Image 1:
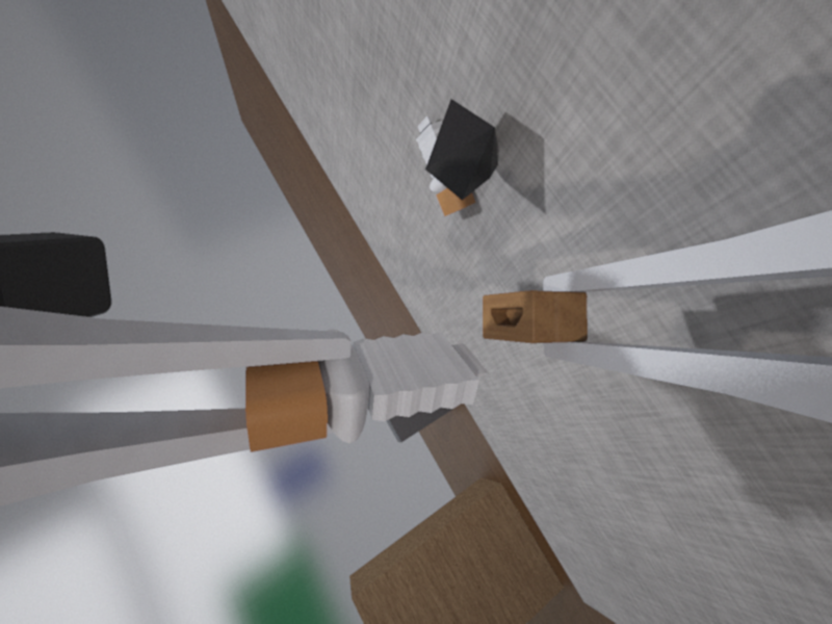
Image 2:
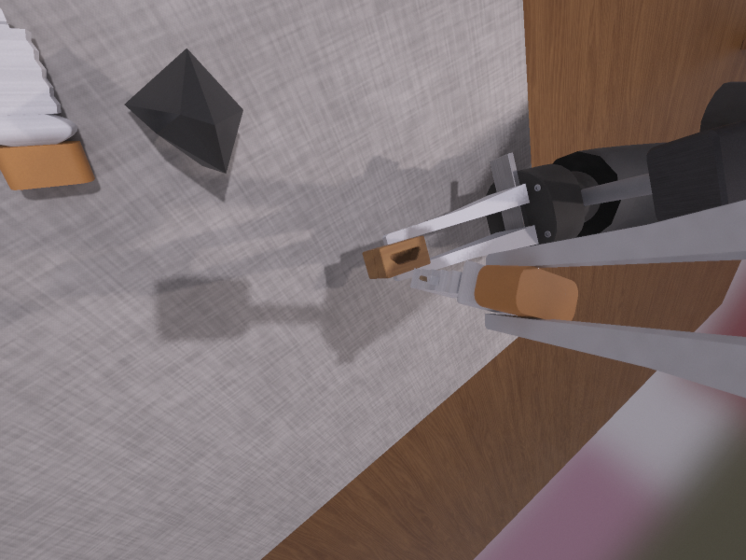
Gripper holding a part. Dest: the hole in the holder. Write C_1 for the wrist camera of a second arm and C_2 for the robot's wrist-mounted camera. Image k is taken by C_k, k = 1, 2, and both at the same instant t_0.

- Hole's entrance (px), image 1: (504, 316)
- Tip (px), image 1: (474, 362)
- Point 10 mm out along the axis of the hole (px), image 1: (480, 316)
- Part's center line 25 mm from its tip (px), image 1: (405, 372)
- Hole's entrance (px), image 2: (406, 256)
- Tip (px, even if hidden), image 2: (425, 282)
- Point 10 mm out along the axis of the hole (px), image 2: (416, 254)
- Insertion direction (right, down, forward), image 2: [-0.44, 0.01, 0.90]
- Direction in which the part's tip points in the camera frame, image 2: [-0.46, -0.06, 0.89]
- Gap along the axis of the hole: 12.0 mm
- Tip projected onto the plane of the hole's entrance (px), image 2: (413, 282)
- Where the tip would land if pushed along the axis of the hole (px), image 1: (504, 360)
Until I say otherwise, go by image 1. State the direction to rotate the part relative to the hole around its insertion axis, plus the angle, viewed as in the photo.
counterclockwise, 30°
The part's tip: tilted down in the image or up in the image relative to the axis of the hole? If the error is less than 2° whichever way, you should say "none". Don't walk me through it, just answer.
Up
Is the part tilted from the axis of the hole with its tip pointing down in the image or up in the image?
Up
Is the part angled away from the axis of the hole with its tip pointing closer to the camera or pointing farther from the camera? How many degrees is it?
0°
